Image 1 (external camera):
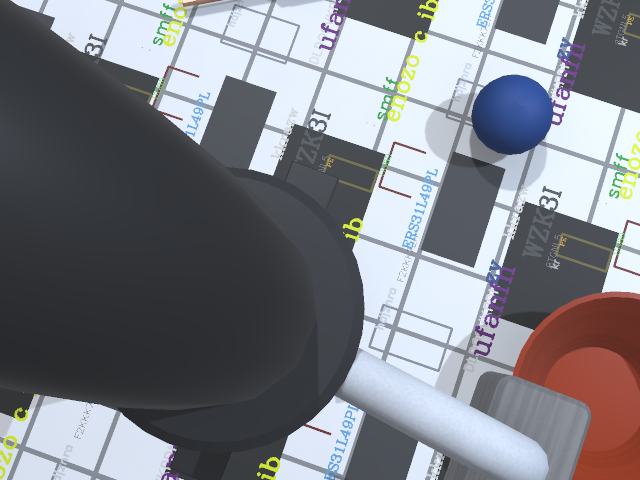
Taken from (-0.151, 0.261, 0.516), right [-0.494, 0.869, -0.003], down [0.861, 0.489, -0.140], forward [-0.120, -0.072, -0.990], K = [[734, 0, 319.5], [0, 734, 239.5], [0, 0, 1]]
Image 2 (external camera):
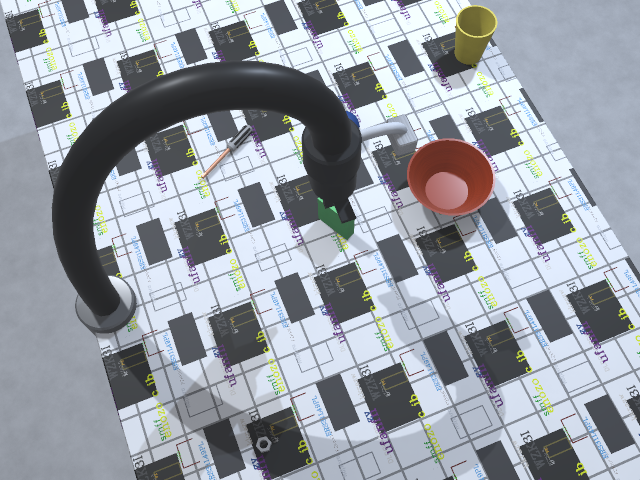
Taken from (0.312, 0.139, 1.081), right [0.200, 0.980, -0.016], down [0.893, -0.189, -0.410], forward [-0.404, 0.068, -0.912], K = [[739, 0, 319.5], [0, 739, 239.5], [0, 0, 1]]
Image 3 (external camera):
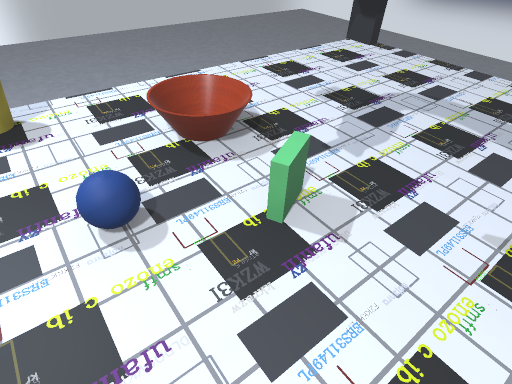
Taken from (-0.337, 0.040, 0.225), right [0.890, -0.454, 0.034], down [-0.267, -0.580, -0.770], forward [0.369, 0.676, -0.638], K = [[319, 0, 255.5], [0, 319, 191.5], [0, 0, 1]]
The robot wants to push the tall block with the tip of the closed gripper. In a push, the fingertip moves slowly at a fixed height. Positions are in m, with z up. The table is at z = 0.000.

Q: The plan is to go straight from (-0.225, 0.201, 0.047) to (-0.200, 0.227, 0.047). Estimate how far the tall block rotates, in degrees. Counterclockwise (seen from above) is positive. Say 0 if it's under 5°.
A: 0
